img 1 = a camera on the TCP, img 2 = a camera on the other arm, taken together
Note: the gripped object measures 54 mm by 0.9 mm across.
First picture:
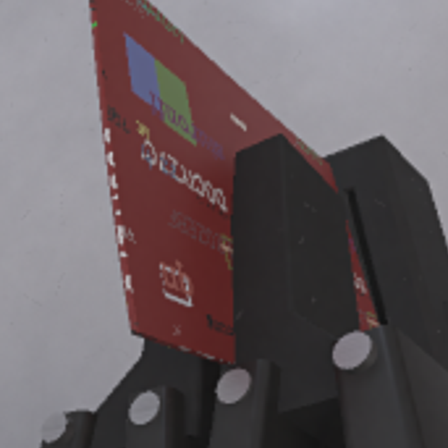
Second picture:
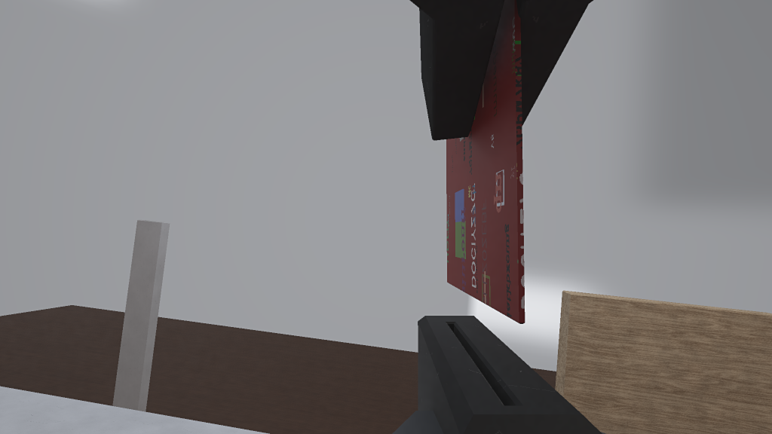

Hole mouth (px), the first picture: (378, 305)
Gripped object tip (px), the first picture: (363, 281)
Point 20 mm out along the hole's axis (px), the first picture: (341, 285)
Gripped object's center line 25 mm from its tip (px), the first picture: (311, 250)
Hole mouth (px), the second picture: (471, 349)
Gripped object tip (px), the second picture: (474, 297)
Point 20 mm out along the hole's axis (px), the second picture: (470, 251)
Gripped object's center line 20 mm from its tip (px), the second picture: (473, 202)
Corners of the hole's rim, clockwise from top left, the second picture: (447, 322), (454, 322), (516, 402), (504, 402)
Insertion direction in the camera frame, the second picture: [0.00, 1.00, -0.04]
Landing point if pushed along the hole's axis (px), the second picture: (474, 346)
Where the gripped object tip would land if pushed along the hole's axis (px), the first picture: (380, 291)

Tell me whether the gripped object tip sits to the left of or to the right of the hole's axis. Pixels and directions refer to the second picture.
Right

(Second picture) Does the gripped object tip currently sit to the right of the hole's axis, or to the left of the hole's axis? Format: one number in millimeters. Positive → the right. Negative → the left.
0.6

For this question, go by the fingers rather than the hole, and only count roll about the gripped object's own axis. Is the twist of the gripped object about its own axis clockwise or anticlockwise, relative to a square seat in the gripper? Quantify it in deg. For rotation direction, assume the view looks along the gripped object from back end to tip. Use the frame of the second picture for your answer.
2.8° anticlockwise

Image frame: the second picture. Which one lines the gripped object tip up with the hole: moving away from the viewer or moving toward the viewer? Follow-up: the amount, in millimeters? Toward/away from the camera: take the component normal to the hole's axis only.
2.9 mm toward

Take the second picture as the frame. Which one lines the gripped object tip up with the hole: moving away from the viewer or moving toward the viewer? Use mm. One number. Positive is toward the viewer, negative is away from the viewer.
2.9

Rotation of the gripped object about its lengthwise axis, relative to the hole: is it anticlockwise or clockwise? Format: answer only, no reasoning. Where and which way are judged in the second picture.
Anticlockwise

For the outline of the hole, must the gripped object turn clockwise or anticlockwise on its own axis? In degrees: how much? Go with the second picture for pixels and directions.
2.8° clockwise

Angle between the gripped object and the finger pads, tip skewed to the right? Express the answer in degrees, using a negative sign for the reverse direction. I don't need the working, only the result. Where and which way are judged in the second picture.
-6.3

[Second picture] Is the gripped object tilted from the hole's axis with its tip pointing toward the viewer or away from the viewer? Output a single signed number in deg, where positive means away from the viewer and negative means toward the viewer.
0.0
